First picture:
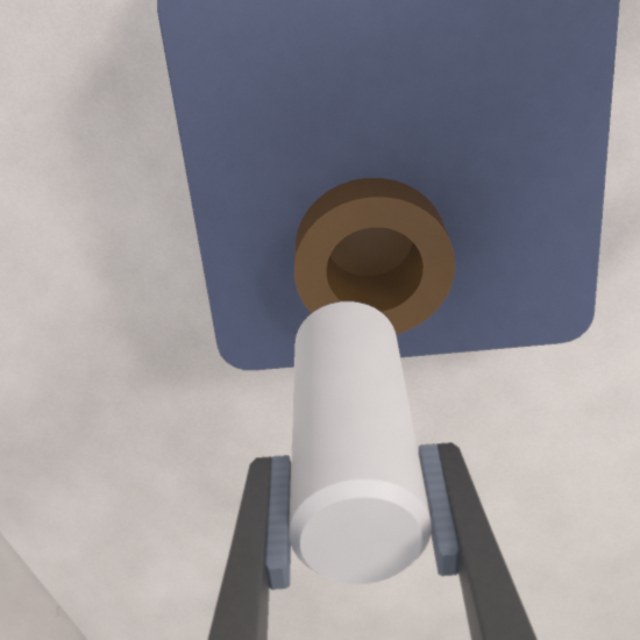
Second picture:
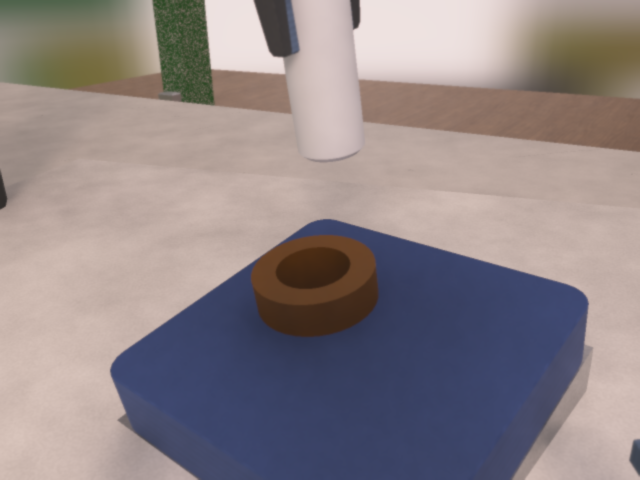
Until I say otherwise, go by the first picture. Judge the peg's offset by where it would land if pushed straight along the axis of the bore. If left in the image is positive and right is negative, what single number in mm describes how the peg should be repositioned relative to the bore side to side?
-7.1 mm

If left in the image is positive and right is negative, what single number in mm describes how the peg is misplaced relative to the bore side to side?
+7.1 mm

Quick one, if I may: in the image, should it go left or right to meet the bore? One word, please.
right

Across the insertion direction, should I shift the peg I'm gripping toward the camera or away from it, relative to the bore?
I should shift it away from the camera.

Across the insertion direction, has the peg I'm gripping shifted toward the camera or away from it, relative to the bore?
It has shifted toward the camera.

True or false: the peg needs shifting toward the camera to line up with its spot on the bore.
False
